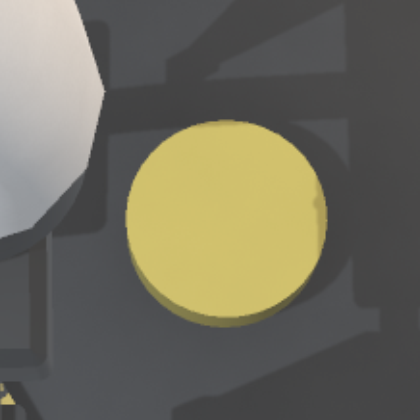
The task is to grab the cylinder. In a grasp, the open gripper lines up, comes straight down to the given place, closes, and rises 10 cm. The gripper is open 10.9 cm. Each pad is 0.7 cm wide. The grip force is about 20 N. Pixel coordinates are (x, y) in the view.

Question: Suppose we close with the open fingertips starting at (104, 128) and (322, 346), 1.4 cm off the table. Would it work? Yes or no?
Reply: Yes
